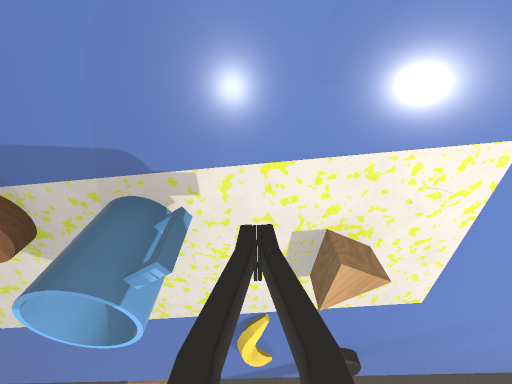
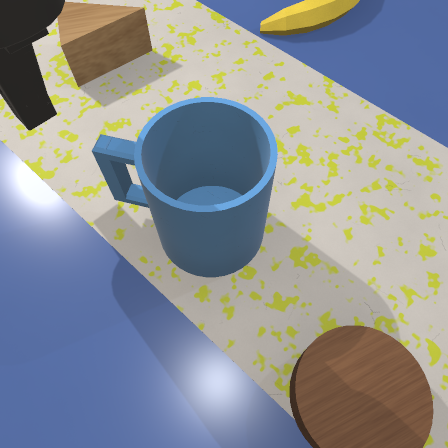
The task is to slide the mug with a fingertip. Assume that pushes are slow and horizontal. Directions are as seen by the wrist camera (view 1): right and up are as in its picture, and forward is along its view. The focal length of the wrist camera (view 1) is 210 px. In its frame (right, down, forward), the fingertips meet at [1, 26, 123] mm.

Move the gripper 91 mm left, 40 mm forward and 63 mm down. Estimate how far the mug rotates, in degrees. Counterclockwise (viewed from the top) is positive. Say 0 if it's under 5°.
-45

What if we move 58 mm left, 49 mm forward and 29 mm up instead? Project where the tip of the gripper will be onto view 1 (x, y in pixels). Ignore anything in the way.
[186, 188]

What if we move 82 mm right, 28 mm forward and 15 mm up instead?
[370, 207]
